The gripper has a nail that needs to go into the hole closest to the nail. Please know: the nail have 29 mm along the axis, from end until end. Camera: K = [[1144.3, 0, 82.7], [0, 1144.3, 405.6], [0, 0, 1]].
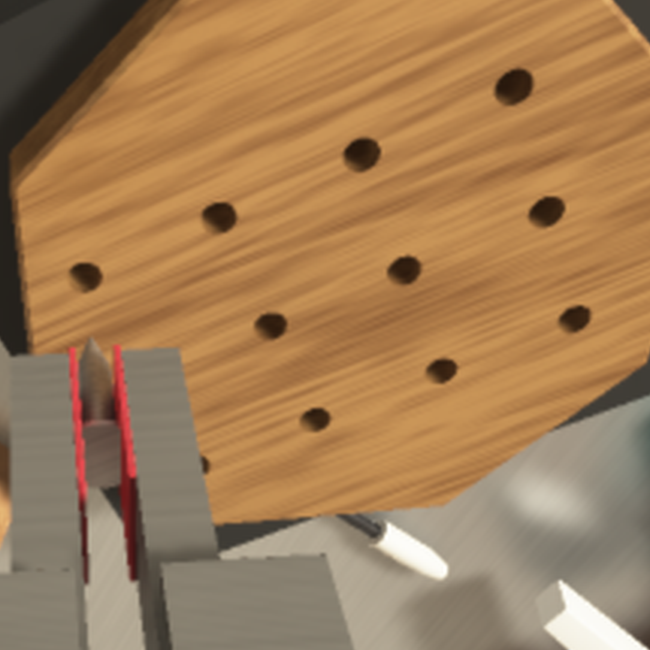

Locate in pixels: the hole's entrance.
(84, 277)
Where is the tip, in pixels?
(90, 339)
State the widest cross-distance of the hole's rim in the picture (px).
36
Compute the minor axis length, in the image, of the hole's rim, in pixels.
30
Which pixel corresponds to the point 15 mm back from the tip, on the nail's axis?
(95, 397)
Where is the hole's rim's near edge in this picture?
(83, 262)
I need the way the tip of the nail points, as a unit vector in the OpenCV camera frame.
[-0.05, -0.62, 0.78]
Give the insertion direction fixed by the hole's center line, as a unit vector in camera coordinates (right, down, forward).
[-0.05, -0.63, 0.78]
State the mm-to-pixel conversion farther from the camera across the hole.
4.9
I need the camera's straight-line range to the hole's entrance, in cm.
19.9 cm
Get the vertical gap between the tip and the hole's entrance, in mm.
18
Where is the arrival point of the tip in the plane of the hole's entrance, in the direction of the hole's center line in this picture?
(84, 277)
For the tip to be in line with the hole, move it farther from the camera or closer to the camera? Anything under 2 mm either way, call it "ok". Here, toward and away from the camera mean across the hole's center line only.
ok
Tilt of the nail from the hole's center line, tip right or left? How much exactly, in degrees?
0.1 degrees right
